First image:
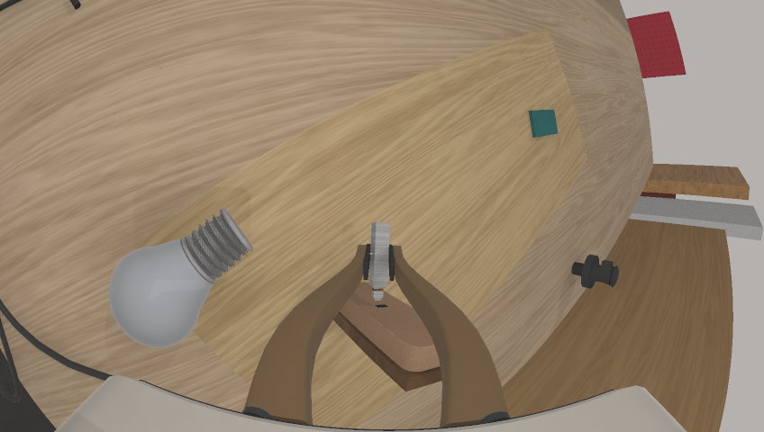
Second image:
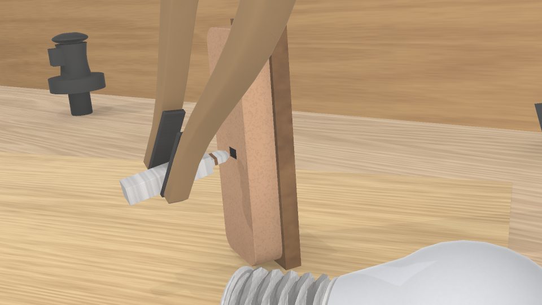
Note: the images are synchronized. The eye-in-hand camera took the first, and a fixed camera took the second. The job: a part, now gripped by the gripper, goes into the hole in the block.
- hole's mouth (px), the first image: (381, 305)
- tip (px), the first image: (377, 300)
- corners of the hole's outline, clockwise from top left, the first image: (375, 305), (384, 304), (387, 306), (378, 307)
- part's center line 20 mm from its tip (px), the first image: (379, 260)
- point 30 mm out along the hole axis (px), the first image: (389, 248)
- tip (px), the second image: (227, 153)
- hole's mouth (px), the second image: (232, 153)
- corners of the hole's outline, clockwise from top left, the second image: (229, 147), (235, 150), (236, 159), (230, 155)
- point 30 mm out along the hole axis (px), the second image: (154, 168)
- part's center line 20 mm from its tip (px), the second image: (175, 173)
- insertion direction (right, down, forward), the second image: [0.89, -0.18, 0.42]
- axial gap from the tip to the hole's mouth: 3.7 mm
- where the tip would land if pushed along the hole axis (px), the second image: (236, 152)
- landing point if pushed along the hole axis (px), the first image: (376, 307)
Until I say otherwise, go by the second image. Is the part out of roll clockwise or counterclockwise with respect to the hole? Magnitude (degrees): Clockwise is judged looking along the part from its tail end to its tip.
Hard to tell from this view: probably between 20° clockwise and 14° counterclockwise. I'd look again from closer, or from another side.
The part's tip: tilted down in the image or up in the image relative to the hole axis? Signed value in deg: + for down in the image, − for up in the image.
-9
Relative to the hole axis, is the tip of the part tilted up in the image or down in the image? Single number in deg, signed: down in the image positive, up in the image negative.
-9
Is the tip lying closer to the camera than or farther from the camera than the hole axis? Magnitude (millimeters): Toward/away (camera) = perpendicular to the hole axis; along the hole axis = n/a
3.9 mm closer
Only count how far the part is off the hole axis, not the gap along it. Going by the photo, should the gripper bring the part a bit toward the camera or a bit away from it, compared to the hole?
A bit away from the camera, 3.9 mm.
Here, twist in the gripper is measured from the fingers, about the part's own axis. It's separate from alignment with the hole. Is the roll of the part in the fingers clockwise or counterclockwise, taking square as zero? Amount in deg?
Can't tell exactly from this view: probably between 5° clockwise and 29° counterclockwise. A closer look or another angle would help.
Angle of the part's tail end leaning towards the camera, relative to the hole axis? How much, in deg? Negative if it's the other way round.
-3
